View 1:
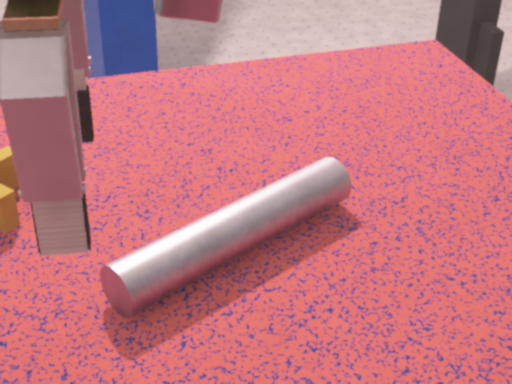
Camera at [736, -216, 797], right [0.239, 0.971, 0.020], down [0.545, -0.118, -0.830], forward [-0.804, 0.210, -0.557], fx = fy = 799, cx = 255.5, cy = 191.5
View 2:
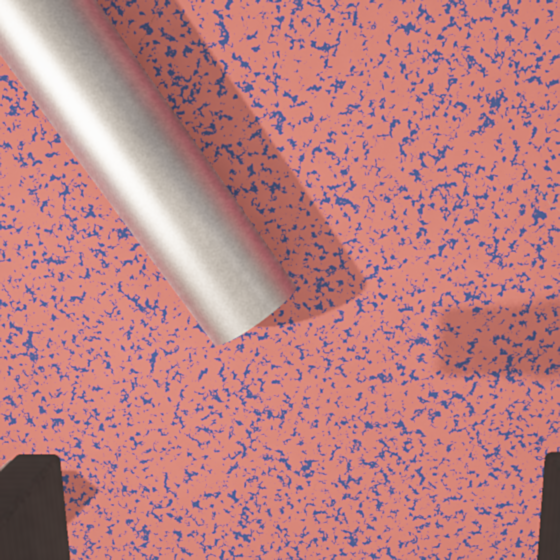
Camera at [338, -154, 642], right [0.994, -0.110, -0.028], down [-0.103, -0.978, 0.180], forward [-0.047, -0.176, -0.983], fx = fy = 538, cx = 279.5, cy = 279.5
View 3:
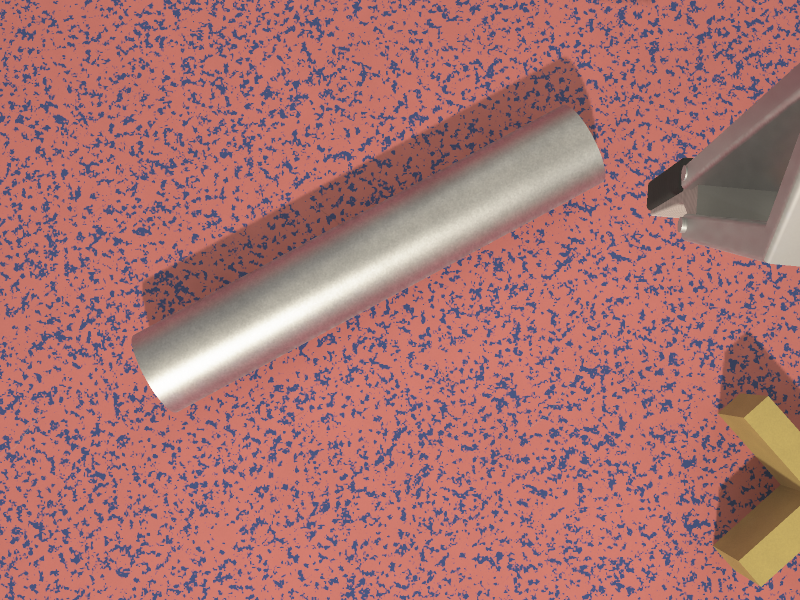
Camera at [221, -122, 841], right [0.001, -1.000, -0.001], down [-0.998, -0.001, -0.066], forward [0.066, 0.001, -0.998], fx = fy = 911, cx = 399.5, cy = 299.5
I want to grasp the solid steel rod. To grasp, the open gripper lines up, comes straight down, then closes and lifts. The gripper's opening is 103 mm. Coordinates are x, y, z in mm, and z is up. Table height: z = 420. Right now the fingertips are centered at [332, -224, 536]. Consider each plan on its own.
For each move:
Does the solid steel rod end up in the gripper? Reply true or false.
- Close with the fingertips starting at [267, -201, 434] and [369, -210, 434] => false
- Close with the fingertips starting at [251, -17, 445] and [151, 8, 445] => false
